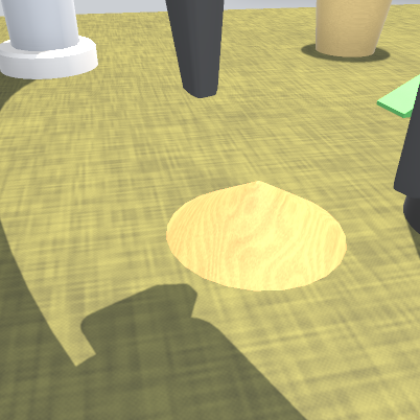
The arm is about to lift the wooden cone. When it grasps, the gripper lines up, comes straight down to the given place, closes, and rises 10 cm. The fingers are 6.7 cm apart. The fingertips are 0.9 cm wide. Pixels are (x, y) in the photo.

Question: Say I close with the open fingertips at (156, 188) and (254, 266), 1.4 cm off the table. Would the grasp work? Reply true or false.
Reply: false
